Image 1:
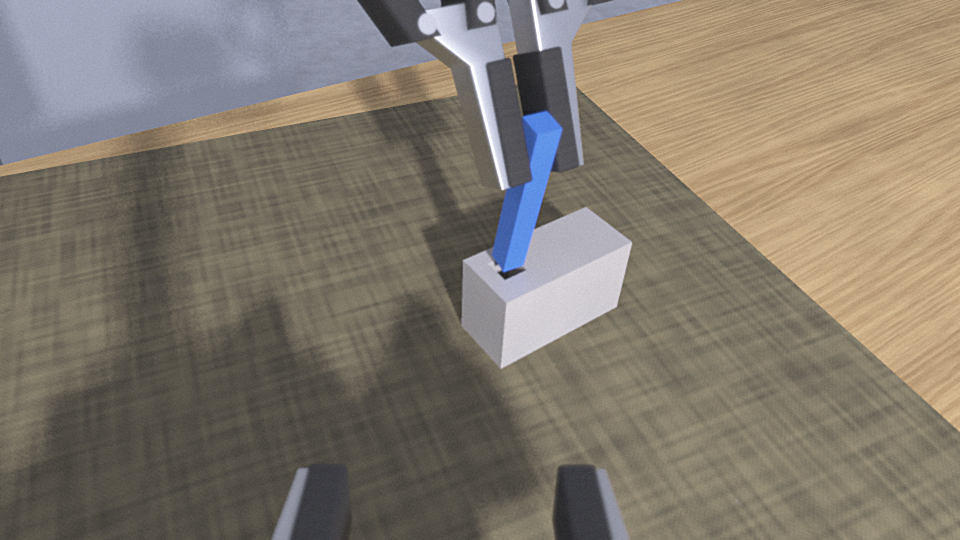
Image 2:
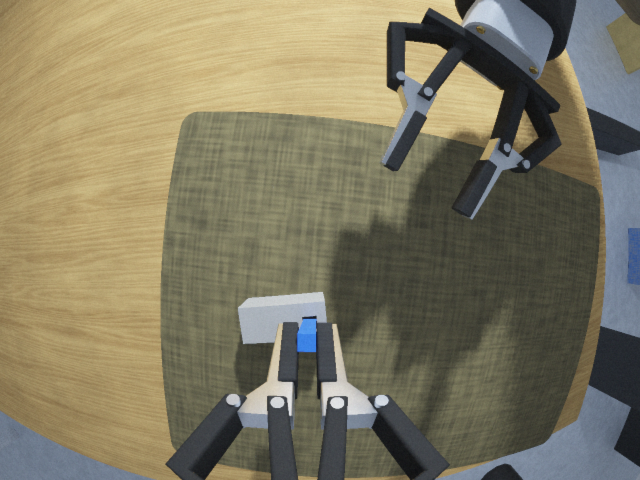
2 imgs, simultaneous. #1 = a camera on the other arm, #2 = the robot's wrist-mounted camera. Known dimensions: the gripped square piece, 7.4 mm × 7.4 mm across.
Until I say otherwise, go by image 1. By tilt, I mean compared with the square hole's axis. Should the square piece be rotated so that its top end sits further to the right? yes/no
no

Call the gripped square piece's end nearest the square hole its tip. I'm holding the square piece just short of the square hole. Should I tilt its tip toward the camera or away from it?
Toward the camera.

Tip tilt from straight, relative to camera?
7° away from the camera.

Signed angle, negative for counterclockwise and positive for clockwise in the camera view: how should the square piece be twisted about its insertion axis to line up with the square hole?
-6°

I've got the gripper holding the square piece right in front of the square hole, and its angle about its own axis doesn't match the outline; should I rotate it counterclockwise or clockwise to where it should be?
Rotate it 6° counterclockwise.

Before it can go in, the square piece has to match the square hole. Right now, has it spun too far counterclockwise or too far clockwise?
clockwise
